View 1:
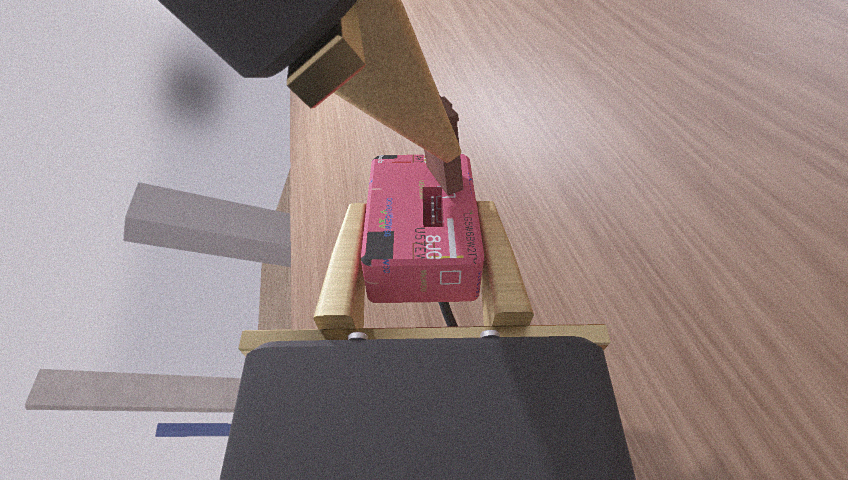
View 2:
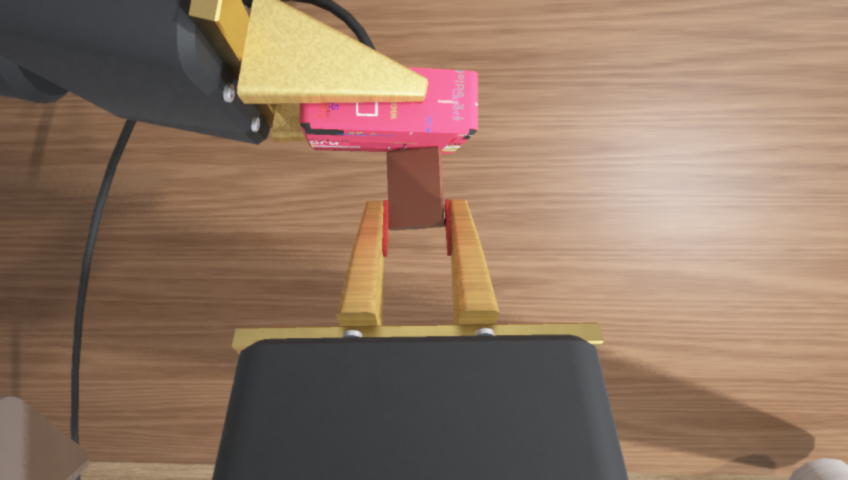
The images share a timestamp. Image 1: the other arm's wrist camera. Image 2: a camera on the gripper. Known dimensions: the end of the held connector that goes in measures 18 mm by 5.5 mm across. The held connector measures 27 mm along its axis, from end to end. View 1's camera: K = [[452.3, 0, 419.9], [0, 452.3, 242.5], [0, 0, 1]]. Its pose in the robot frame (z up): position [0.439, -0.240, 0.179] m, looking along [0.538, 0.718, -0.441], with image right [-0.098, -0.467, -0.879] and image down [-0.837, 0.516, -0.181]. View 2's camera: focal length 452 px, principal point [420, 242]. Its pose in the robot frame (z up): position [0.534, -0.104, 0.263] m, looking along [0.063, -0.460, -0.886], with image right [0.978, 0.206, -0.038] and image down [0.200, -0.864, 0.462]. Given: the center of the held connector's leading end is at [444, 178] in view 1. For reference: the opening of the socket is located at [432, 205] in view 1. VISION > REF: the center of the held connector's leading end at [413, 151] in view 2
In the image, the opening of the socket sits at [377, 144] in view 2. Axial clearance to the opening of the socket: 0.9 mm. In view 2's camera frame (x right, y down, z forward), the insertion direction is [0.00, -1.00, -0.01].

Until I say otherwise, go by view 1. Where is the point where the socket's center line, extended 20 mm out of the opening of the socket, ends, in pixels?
[433, 151]
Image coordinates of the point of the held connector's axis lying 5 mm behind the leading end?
[442, 165]
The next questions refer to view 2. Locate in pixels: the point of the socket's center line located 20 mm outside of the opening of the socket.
[378, 205]
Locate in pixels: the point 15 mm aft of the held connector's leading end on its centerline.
[415, 193]
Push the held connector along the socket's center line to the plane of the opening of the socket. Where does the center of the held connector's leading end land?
[413, 148]
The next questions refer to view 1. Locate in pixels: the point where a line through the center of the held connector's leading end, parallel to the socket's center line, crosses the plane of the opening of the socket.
[444, 180]
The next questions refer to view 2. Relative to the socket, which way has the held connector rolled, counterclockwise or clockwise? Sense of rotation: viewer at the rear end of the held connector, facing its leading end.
Counterclockwise
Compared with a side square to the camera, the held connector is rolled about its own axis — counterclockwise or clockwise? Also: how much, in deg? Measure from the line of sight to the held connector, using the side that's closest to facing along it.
Counterclockwise, 12°
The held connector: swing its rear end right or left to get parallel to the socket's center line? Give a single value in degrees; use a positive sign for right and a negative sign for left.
-2
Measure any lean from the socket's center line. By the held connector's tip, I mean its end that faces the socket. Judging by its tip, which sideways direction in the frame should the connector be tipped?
Right
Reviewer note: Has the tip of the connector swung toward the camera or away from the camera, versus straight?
The tip has swung 7° away from the camera.
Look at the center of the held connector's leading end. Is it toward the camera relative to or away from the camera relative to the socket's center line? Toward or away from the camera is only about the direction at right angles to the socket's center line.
Away
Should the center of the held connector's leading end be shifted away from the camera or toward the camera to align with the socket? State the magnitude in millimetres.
Toward, 5.3 mm
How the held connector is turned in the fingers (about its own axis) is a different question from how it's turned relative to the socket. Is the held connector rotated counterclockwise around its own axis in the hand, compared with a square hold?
Yes
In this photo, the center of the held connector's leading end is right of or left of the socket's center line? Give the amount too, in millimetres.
Right, 12.0 mm
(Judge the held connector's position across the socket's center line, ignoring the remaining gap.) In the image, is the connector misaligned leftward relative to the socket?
No
